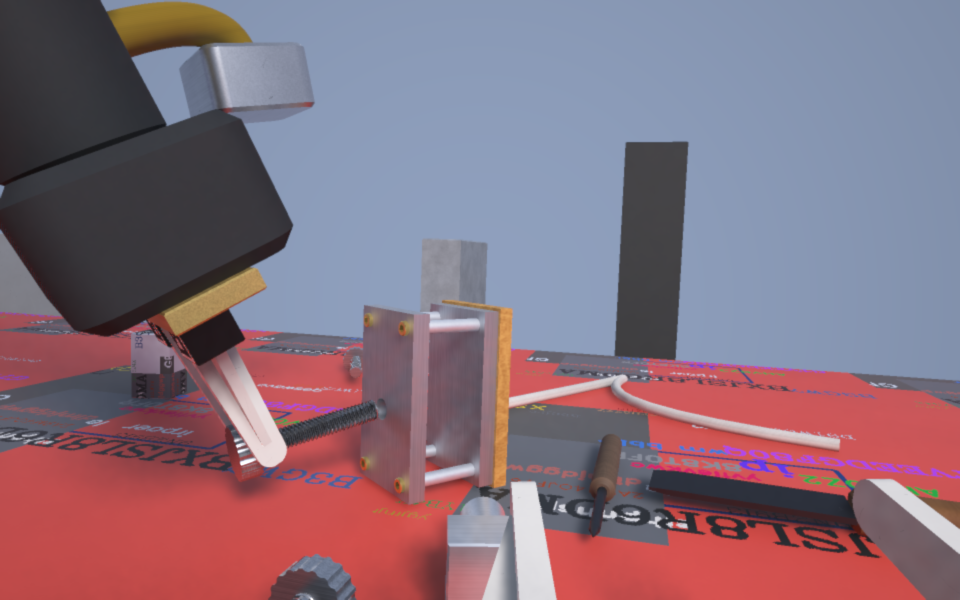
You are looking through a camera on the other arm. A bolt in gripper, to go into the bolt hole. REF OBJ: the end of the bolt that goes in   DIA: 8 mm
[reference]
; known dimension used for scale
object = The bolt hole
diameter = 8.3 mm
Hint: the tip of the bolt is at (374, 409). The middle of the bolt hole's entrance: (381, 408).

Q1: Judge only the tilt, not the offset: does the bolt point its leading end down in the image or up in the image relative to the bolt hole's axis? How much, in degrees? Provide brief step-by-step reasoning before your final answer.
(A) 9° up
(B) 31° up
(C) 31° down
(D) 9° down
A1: Leading end at (374, 409)
50 mm back along its center line: (239, 452)
If it were straight, that would be at (238, 428)
The difference has a component of 24.2 px down in the image
At about 3.04 px/mm, that's 24.2 / 3.04 = 8.0 mm
Its tail end leans asin(8.0 / 50) = 9° that way, so its leading end points up in the image
So: A

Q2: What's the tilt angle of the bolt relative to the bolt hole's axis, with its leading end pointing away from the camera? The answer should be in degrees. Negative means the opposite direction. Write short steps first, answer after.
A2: If it were straight, the bolt would be seen about 63° from end-on
It's seen about 68° from end-on
Its tail end leans 68 - 63 = 5° away from the camera, so its leading end points towards the camera
So: -5
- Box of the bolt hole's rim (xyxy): [376, 398, 386, 419]
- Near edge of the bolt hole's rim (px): (386, 408)
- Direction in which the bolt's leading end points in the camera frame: [0.82, -0.19, 0.55]
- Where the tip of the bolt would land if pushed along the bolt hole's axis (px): (381, 408)
